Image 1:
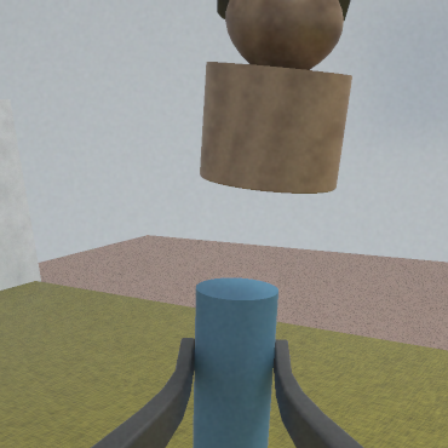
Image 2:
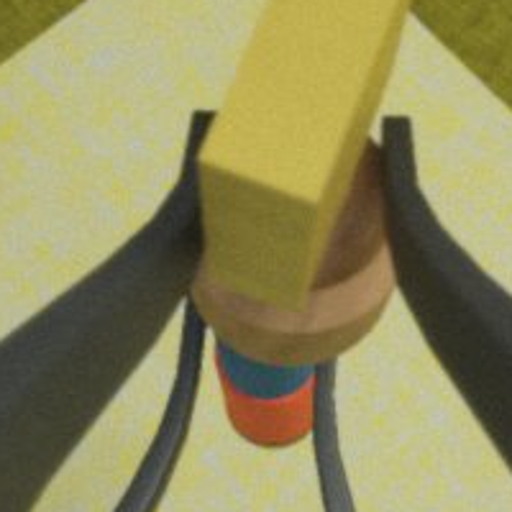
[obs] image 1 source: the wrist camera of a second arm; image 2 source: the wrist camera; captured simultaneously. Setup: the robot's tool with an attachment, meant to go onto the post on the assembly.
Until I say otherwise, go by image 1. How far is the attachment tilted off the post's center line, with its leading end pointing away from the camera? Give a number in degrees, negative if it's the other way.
1.7
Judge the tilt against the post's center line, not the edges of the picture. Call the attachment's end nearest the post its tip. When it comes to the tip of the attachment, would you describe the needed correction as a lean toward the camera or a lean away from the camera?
Toward
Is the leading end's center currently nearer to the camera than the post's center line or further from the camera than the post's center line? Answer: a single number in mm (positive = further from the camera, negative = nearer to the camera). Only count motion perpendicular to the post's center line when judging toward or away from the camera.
-5.6
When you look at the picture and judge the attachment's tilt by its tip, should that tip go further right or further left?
The tip should go further right.
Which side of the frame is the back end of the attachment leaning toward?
Right
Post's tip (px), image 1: (237, 288)
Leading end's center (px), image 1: (267, 181)
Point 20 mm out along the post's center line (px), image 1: (241, 202)
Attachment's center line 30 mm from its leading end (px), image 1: (284, 22)
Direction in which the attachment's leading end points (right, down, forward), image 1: [-0.09, 0.91, 0.41]
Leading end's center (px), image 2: (292, 264)
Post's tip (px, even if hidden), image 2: (262, 274)
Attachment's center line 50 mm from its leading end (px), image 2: (308, 139)
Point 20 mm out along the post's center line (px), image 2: (258, 234)
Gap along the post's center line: 25.4 mm
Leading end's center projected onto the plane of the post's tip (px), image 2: (292, 312)
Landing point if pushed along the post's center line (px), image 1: (261, 296)
